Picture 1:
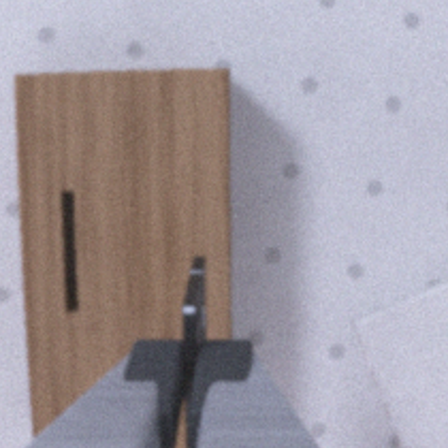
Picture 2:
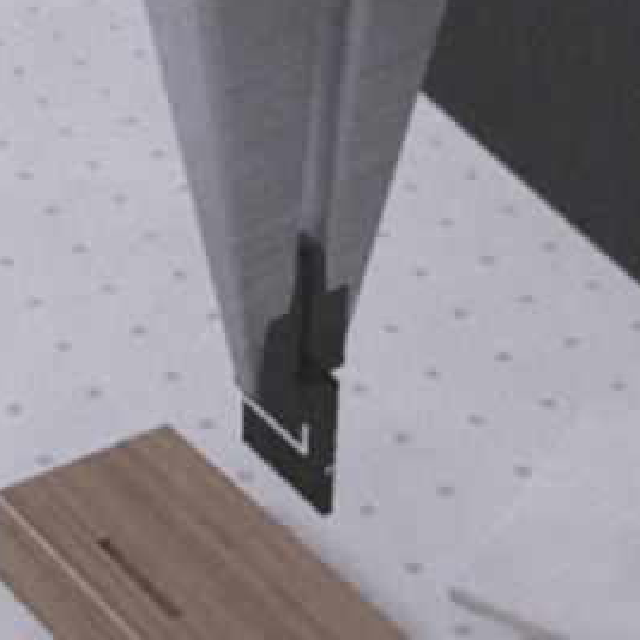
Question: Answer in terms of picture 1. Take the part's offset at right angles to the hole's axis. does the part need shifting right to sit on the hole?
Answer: no
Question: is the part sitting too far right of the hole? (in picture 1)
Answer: yes
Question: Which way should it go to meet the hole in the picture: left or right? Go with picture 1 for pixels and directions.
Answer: Left
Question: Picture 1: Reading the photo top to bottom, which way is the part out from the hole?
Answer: Toward the bottom
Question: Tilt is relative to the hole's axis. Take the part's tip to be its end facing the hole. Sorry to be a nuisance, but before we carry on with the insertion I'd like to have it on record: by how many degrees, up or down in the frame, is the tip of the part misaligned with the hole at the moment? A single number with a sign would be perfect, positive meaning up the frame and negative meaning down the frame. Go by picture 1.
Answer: +4°
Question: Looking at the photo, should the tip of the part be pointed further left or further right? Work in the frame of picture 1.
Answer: It should be pointed further left.
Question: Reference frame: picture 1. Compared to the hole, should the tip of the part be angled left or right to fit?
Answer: Left.
